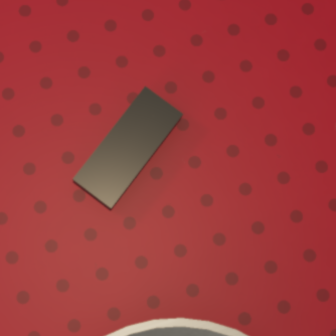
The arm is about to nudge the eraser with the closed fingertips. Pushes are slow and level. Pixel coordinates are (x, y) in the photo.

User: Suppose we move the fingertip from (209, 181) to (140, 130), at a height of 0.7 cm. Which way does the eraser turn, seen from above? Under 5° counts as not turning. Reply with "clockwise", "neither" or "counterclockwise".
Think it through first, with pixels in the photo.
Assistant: In the photo, it goes mostly left.
The center of mass is at (127, 148).
The push's line passes above the center of mass.
Pushing left, above the center of mass, turns it counterclockwise.
Answer: counterclockwise
